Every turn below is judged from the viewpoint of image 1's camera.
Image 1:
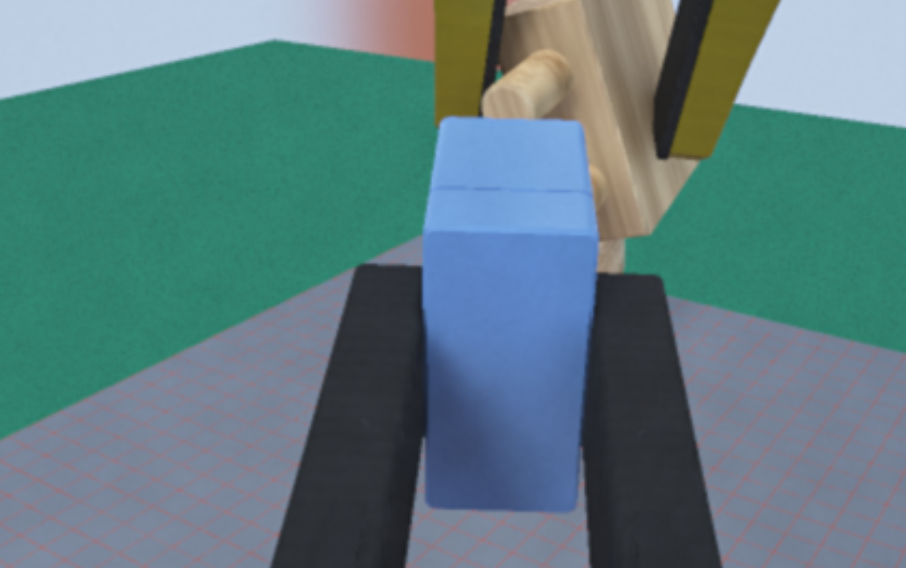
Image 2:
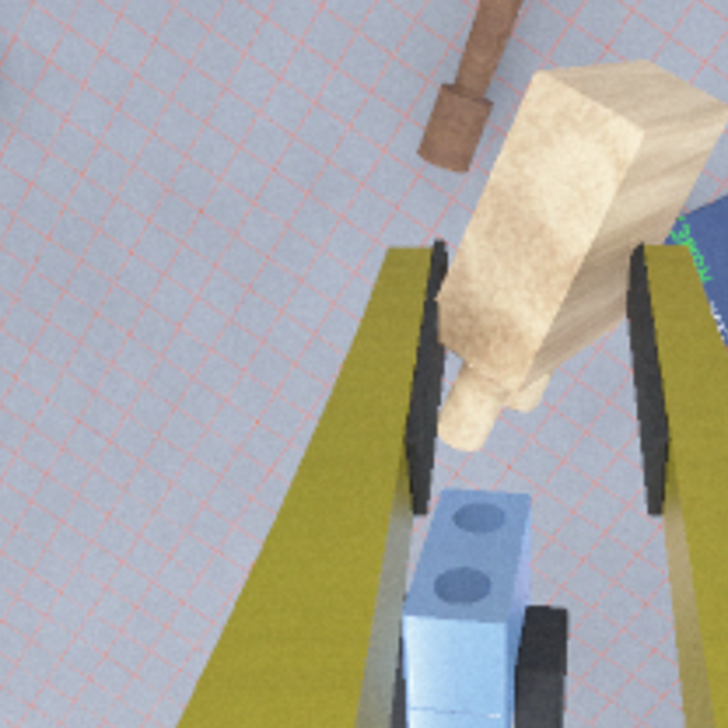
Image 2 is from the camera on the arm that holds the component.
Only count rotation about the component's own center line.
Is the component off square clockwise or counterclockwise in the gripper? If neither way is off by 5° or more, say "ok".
counterclockwise
